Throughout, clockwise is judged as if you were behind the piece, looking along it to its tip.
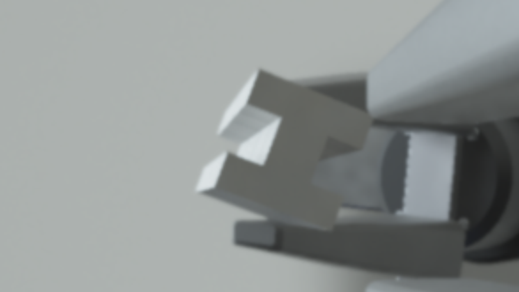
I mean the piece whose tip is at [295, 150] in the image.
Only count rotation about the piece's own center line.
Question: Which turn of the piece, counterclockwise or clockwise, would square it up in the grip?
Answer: Clockwise
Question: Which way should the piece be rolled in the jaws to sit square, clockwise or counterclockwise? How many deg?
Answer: 16.5° clockwise
